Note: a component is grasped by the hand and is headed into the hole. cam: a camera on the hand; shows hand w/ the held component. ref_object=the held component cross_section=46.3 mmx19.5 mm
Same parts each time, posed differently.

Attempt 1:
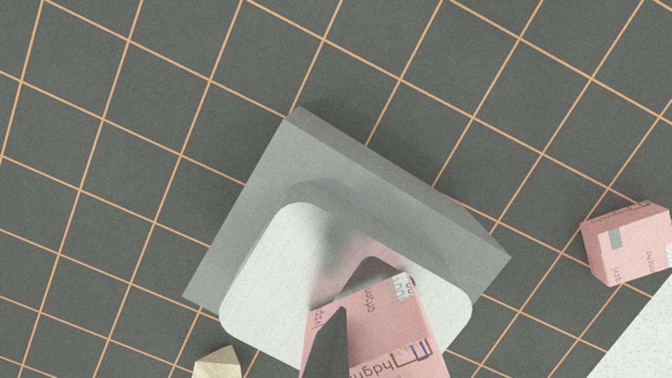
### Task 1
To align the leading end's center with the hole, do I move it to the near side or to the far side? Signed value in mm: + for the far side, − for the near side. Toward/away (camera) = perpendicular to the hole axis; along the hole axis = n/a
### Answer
+3
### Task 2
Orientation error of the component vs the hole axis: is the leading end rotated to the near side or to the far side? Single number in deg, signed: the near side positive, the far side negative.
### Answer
0
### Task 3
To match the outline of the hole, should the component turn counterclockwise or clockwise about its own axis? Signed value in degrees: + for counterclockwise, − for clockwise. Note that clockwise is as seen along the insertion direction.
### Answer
+32
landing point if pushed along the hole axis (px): (364, 307)

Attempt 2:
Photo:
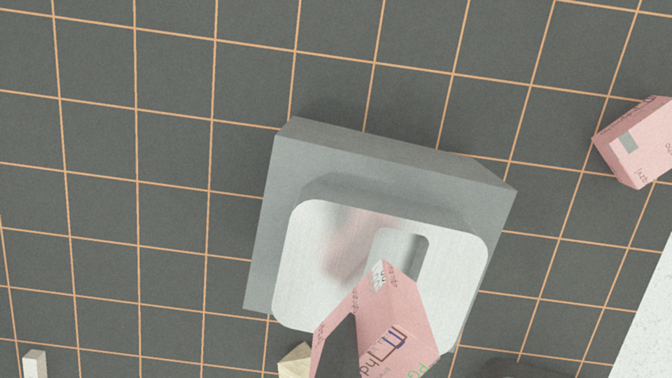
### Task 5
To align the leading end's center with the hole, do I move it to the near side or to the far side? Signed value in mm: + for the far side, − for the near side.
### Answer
+4
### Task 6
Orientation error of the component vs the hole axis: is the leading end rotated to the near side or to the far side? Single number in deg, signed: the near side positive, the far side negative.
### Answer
0
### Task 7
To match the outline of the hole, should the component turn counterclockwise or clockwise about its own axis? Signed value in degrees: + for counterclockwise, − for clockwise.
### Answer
+25
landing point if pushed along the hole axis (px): (361, 277)
